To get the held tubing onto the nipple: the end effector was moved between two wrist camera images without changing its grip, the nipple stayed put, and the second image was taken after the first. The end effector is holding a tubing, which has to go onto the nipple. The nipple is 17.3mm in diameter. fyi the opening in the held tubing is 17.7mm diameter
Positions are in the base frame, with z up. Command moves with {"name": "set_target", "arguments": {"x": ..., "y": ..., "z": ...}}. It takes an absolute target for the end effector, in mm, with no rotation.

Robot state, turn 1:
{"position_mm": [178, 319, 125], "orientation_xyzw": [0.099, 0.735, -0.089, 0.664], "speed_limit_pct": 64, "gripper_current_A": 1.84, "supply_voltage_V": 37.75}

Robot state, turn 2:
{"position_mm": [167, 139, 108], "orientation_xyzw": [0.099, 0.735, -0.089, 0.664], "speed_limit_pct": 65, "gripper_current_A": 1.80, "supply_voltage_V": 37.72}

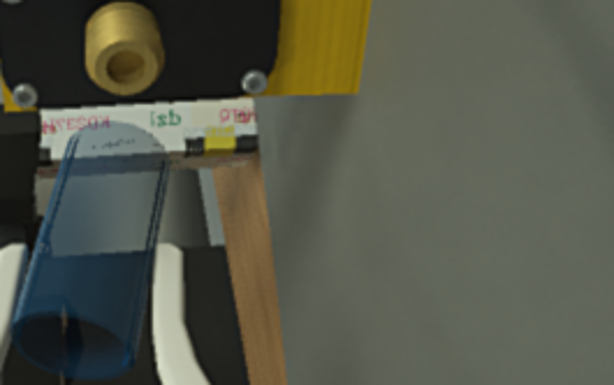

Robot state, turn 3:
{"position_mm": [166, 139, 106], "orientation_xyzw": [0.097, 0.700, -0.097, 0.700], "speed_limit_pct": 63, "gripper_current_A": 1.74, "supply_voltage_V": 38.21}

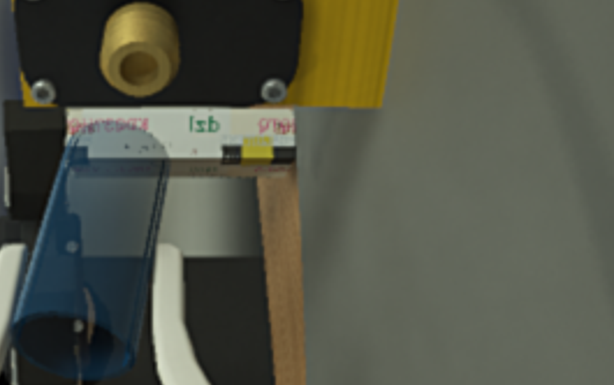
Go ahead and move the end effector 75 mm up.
{"name": "set_target", "arguments": {"x": 166, "y": 139, "z": 181}}
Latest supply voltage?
38.21 V
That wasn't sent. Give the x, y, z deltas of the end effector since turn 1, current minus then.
[-12, -180, -19]
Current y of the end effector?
139
